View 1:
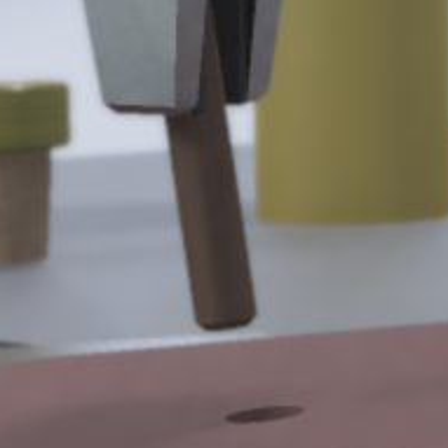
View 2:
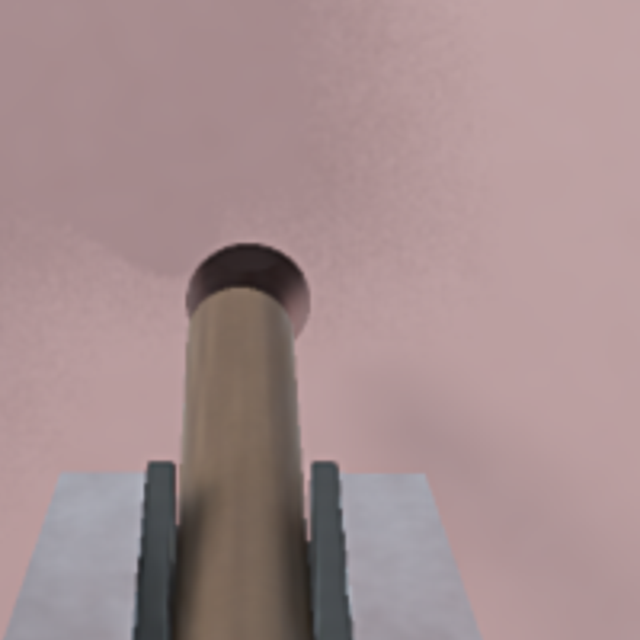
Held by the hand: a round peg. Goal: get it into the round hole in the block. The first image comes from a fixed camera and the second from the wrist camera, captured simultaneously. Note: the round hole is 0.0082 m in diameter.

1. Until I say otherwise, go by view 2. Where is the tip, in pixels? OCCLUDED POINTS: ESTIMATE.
x=240, y=331
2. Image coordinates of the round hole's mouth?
x=248, y=301
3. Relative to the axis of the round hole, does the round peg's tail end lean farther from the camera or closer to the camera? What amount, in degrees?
1° closer
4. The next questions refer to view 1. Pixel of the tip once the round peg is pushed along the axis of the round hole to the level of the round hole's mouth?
x=239, y=415
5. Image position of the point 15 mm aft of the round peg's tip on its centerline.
x=205, y=182
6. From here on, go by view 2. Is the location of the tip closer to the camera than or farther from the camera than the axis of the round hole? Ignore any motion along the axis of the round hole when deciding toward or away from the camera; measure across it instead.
Closer
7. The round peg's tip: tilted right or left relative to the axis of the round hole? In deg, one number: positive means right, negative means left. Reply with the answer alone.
0
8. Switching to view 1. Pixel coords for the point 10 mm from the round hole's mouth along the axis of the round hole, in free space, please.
x=251, y=317
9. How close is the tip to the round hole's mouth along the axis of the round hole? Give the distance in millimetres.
9.2 mm
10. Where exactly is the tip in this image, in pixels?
x=227, y=327
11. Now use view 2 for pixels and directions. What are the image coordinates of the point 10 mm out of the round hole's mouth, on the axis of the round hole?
x=249, y=379
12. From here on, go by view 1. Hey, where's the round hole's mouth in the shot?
x=264, y=414
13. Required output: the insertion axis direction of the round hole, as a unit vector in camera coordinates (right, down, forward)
[0.14, 0.99, 0.08]
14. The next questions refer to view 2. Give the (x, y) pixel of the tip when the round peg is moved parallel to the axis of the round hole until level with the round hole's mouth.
x=240, y=263
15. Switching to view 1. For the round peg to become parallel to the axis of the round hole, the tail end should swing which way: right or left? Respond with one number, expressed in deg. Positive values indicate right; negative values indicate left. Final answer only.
+1
